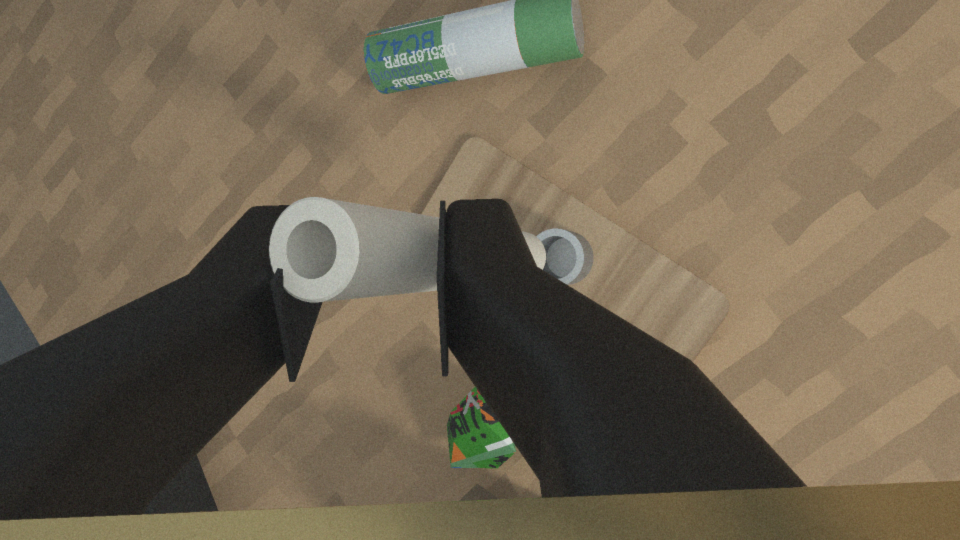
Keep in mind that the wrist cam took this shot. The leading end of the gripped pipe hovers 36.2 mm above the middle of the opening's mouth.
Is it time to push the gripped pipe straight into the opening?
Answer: Yes. It's lined up and straight, so slide it straight in.
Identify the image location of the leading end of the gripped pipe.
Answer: (521, 256)
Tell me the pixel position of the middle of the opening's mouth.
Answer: (555, 257)
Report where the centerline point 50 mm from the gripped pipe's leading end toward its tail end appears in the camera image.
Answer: (443, 254)
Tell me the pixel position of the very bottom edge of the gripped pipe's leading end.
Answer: (521, 281)
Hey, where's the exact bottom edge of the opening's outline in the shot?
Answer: (555, 279)
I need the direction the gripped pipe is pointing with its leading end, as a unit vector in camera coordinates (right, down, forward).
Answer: [0.34, -0.01, 0.94]
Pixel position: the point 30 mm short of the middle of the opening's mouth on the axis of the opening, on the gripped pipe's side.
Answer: (528, 256)
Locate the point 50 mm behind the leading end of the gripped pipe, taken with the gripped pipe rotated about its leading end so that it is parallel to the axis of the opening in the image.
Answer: (442, 254)
